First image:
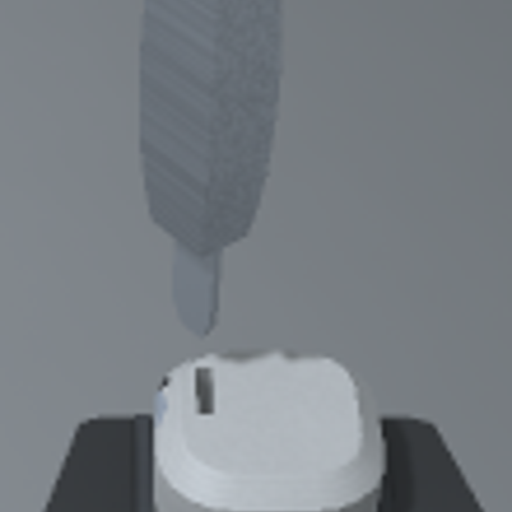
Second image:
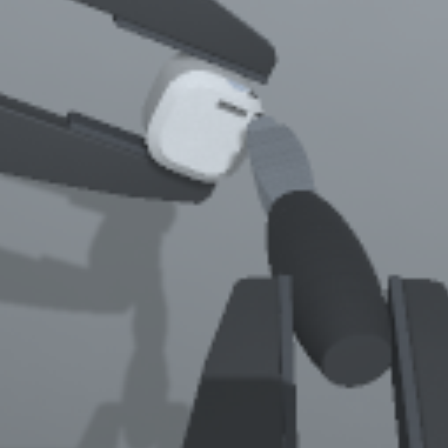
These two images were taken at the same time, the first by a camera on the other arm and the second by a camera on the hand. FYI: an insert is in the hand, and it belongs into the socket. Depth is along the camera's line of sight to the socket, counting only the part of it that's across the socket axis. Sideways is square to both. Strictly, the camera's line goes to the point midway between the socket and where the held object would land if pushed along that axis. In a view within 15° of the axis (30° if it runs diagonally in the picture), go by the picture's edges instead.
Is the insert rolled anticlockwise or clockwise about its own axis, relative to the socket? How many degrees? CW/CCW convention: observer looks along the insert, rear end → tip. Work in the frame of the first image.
38° anticlockwise
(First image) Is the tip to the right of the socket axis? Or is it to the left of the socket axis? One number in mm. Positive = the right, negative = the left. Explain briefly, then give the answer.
Tip at [192, 329], socket at [204, 390]
Gap along the axis ≈ 3.4 mm
Pushed straight in, it lands at [191, 355]
Its miss has a component of 15.3 px to the left
Scale that way ≈ 10.54 px/mm
Offset = 15.3 / 10.54 = 1.5 mm
=> -1.5
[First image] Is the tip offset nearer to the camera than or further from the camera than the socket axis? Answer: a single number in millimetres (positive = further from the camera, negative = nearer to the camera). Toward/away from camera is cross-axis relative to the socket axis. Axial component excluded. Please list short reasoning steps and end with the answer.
The first image: tip at [192, 329], socket at [204, 390]
The second image: tip at [258, 118], socket at [231, 109]
Let g be the gap along the axis, d the offset away from the first image's camera, and s the offset to the right in the first image
s ≈ -1.5 mm
In the first image it looks 5.6 mm out along the axis: 0.71 g + 0.71 d = 5.6
In the second image it looks 4.0 mm across the axis (right is positive): 0.64 d - 0.77 s = 4.0
Solving: g = 3.4 mm, d = 4.4 mm
=> 4.4
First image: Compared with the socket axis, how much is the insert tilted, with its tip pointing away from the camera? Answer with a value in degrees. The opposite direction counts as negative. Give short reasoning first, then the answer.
If it were straight, the insert would be seen about 47° from end-on
It's seen about 47° from end-on
Its rear end leans 47 - 47 = 0°
=> 0
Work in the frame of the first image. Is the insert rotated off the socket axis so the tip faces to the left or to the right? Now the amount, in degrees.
1° left
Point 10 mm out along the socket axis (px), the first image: [209, 311]
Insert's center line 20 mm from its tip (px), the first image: [203, 160]
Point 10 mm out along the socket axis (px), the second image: [238, 126]
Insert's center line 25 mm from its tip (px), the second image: [278, 168]
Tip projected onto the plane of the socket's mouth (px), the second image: [255, 112]
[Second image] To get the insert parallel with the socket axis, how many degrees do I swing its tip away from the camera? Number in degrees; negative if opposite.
0
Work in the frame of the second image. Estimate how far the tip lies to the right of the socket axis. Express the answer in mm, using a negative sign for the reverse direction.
3.9
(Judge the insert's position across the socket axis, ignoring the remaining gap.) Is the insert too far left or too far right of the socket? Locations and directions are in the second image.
right
